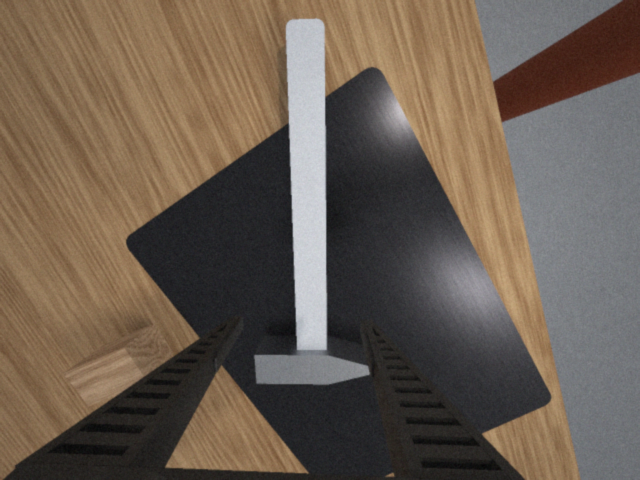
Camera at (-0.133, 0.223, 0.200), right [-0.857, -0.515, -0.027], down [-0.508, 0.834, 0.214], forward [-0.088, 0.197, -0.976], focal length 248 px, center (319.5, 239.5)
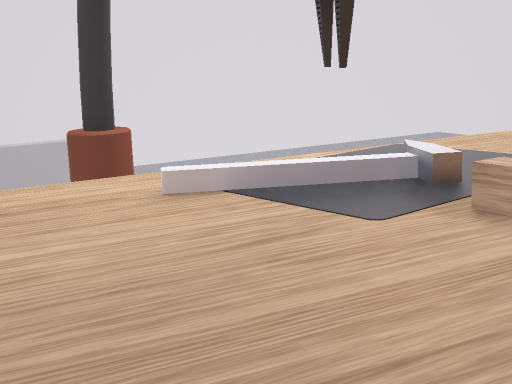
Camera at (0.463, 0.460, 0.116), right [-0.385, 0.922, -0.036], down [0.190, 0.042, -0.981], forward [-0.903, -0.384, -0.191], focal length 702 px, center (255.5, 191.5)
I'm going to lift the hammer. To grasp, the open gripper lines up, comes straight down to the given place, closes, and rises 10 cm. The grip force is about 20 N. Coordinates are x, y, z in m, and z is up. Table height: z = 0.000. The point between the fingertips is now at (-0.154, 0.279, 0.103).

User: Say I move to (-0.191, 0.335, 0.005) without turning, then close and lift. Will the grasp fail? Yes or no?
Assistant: No

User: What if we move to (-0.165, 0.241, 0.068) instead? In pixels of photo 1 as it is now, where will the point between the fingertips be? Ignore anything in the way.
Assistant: (360, 244)

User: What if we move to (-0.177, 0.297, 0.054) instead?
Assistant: (325, 321)

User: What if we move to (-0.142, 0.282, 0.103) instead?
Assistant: (273, 315)

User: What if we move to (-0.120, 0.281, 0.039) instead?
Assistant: (266, 250)
